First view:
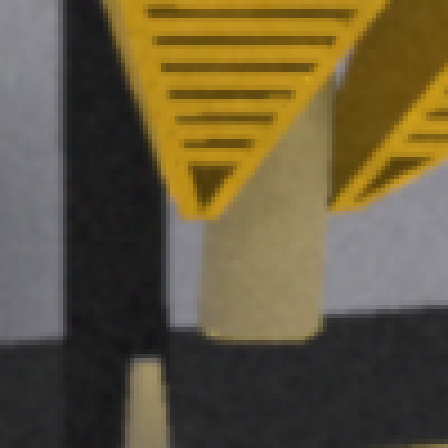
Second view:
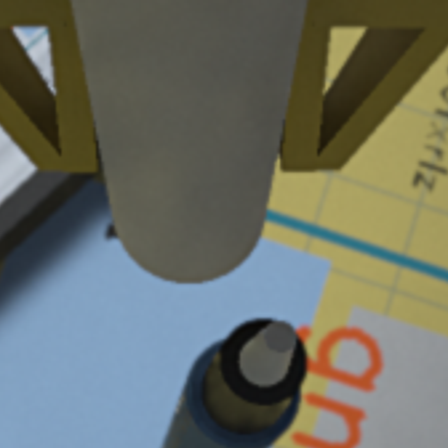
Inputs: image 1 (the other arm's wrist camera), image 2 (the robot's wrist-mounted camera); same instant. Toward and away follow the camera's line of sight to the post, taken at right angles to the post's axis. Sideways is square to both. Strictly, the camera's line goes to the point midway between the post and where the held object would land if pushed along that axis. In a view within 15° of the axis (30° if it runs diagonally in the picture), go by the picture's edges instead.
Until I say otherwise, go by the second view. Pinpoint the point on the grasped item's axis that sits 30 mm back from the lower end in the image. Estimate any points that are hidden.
(189, 16)
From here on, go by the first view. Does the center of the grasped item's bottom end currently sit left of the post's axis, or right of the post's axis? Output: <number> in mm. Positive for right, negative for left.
11.1
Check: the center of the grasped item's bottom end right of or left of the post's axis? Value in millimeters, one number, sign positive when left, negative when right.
-11.1
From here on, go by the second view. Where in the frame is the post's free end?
(280, 336)
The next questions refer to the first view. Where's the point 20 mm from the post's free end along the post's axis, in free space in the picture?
(143, 167)
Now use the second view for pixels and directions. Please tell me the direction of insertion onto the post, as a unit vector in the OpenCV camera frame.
[-0.07, 0.13, 0.99]
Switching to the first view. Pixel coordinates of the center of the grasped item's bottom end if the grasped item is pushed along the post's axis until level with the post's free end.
(258, 364)
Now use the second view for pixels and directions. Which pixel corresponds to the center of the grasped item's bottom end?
(189, 211)
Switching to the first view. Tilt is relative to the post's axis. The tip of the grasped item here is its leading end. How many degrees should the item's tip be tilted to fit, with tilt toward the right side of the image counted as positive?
4.1°
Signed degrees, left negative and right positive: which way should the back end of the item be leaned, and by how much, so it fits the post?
-4.1°
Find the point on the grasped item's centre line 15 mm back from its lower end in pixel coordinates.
(267, 183)
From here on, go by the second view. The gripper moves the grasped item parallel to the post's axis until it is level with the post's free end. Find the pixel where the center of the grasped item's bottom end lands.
(186, 226)
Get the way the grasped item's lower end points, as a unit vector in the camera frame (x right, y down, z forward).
[0.00, 0.14, 0.99]
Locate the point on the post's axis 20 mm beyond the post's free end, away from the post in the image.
(327, 264)
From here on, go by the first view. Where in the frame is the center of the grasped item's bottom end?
(258, 329)
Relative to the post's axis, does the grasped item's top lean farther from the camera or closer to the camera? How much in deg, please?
Farther, 1.5°
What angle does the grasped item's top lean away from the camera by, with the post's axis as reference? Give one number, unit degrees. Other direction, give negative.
1.5
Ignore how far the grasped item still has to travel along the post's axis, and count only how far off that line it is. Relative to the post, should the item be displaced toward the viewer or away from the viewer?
Away from the viewer
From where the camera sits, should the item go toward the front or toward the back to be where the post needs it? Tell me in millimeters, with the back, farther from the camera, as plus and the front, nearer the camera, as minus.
+4.7 mm
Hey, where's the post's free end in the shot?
(145, 360)
